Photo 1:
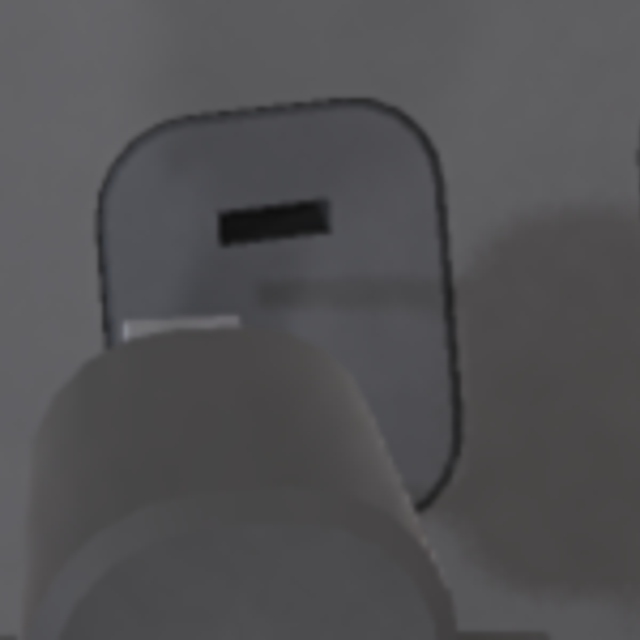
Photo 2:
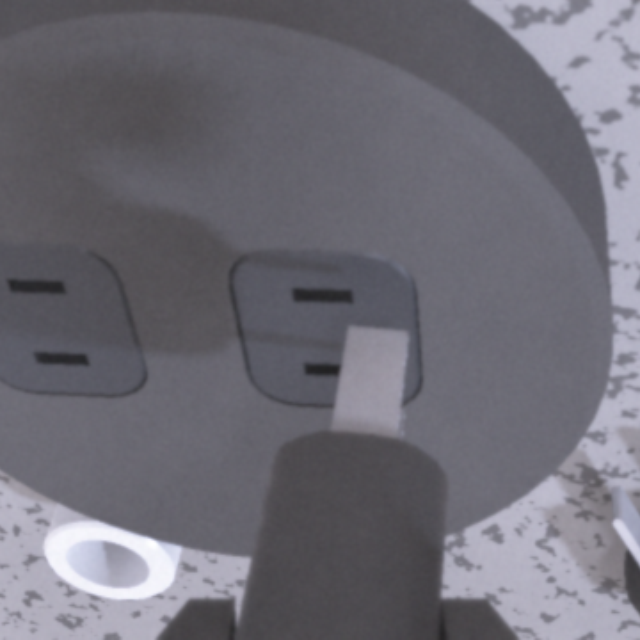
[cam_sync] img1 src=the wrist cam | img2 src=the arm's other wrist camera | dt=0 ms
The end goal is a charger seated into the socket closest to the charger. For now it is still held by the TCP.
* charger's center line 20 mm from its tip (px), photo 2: (356,528)
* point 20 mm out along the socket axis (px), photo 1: (324,442)
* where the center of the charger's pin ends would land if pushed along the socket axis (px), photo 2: (385,316)
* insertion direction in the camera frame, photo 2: [0.13, -0.63, 0.77]
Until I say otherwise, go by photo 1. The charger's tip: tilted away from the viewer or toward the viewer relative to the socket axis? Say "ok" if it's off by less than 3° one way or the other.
ok
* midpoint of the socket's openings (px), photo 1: (282,325)
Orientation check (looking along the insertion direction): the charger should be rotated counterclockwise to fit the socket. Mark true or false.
True
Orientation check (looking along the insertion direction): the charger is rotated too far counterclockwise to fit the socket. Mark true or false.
False
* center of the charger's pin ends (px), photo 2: (377,370)
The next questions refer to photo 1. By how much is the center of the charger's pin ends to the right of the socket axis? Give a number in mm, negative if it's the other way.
-7
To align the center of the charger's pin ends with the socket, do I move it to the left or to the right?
right
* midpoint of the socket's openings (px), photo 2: (327,334)
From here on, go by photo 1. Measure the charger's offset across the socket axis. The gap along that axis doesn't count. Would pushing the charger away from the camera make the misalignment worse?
Yes
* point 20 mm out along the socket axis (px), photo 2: (301,476)
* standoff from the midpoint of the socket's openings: 8 mm
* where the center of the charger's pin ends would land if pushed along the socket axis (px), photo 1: (172,394)
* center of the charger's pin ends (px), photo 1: (180,441)
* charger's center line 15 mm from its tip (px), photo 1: (199,550)
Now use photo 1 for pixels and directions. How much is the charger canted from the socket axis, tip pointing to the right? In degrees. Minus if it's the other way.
0.0
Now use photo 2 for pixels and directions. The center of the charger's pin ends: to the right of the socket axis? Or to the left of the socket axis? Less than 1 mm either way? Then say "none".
right
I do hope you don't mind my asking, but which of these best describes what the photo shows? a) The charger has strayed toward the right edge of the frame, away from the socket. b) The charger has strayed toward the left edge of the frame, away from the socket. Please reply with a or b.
a
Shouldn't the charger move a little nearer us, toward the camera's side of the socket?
No
